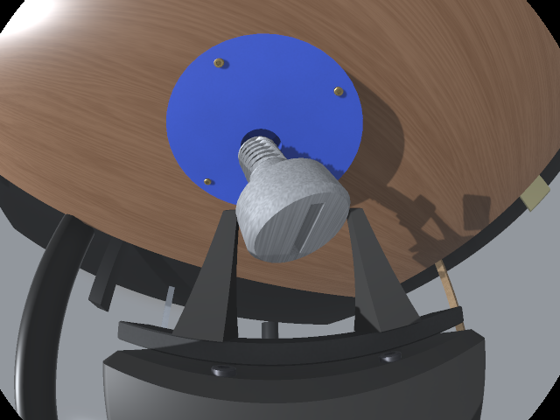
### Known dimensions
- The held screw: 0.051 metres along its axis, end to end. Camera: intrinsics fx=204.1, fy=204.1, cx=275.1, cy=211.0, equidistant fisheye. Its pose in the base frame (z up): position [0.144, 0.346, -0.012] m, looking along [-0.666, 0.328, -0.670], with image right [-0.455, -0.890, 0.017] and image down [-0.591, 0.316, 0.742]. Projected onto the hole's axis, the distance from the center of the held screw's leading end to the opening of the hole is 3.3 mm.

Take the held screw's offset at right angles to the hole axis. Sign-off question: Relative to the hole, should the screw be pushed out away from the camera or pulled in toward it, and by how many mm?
In toward the camera, 1.7 mm
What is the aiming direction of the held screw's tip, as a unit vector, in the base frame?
[0.16, 0.31, -0.94]
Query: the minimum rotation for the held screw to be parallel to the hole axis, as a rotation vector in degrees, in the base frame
[-18, 10, 0]
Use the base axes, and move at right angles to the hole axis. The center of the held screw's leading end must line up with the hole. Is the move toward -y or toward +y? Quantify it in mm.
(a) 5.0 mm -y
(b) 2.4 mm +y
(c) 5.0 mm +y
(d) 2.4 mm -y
d
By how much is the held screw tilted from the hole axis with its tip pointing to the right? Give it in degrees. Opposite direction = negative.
-20
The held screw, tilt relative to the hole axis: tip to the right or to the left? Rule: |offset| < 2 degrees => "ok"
left
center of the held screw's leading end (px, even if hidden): (256, 153)
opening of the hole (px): (261, 147)
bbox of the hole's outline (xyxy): [240, 128, 281, 164]
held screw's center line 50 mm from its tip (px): (303, 231)
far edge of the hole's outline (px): (259, 164)
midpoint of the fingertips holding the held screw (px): (294, 211)
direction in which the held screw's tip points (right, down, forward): [-0.36, -0.70, 0.62]
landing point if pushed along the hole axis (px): (257, 149)
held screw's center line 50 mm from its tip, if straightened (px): (249, 239)
